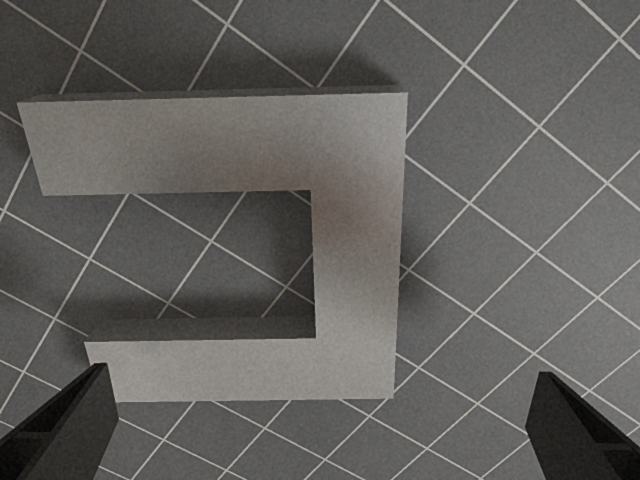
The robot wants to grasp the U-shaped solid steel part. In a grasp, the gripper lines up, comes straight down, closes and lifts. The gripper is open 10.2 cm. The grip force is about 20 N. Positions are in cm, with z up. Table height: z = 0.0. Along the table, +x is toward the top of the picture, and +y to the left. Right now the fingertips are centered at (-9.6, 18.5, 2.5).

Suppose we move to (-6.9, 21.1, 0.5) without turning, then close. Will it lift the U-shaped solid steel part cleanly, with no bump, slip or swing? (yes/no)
yes
